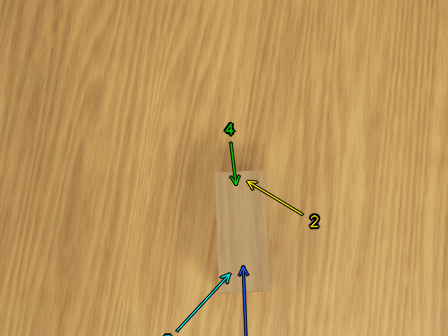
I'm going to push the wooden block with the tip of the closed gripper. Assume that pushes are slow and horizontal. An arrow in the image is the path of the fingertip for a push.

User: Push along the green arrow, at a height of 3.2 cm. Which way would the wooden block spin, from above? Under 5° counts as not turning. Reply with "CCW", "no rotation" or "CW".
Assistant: no rotation
